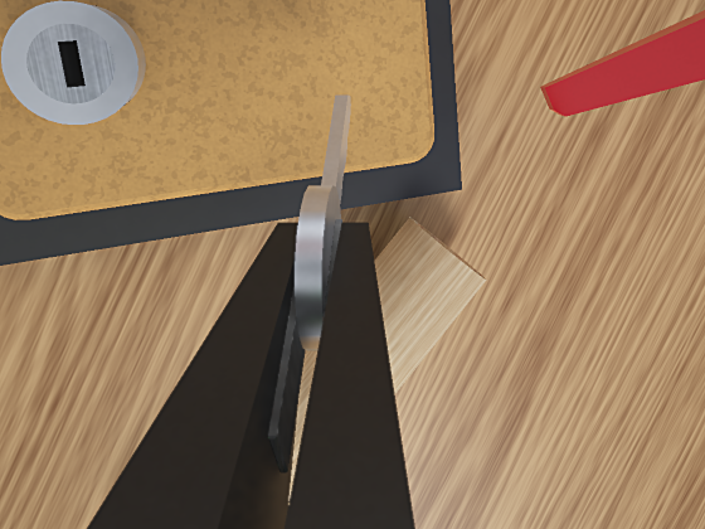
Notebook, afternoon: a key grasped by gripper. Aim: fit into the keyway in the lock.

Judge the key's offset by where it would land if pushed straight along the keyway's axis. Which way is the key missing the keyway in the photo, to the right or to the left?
It's missing it to the right.
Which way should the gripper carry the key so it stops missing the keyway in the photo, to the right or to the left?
It should carry it to the left.
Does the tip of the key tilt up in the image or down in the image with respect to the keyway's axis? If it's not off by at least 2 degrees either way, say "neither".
Up
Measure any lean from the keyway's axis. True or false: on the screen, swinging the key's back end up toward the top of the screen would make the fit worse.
False
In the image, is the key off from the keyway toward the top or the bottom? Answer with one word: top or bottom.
bottom
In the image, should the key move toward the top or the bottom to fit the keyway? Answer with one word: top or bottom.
top
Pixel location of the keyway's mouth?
[71, 64]
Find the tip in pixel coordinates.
[344, 100]
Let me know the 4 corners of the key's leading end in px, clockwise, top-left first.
[337, 95], [350, 95], [350, 104], [338, 104]
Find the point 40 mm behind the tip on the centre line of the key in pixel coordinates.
[319, 280]
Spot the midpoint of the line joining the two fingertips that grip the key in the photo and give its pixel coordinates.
[326, 239]
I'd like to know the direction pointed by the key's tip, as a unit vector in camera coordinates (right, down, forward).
[0.00, -0.67, 0.74]
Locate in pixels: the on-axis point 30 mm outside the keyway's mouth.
[18, 76]
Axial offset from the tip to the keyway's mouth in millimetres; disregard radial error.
Hard to tell from nearly end-on: roughly 0 to 9 mm. A side view would help.
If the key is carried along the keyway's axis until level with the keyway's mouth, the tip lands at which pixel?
[341, 98]
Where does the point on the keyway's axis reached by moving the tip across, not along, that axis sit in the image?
[68, 64]
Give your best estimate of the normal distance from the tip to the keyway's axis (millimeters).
44.2 mm
